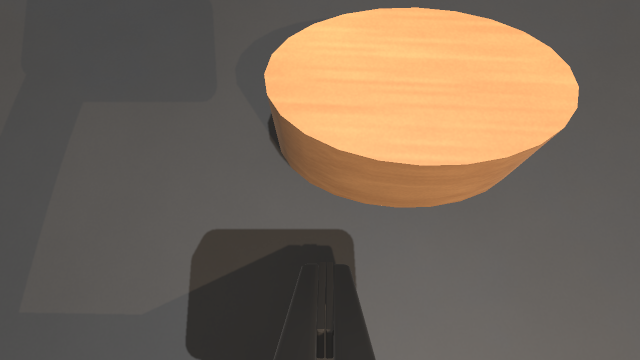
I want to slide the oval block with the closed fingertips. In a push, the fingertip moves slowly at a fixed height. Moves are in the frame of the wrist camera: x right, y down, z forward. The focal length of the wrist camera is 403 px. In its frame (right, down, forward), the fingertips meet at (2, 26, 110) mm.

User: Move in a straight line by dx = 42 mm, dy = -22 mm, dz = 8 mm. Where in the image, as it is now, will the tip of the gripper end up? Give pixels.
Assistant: (470, 192)

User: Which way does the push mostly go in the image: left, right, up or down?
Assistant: right

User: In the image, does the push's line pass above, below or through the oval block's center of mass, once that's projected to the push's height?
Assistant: Below it

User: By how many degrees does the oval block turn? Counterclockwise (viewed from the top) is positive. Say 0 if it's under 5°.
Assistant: 7
